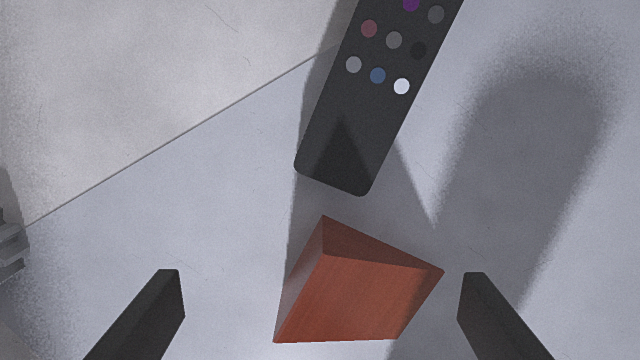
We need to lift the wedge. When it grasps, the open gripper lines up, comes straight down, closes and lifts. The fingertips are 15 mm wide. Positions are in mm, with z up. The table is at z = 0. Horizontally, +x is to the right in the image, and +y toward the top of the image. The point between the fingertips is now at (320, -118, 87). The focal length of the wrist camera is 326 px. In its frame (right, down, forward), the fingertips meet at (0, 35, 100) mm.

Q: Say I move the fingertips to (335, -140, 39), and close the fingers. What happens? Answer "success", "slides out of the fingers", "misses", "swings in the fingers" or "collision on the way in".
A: slides out of the fingers

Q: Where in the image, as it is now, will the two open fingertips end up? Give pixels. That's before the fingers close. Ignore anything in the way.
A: (262, 267) and (443, 269)

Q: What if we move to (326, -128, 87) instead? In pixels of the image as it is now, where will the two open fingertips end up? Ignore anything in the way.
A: (205, 320) and (474, 323)

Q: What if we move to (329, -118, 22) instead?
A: (254, 209) and (425, 211)

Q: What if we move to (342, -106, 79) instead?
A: (256, 248) and (522, 251)

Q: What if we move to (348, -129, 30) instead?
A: (291, 238) and (467, 239)
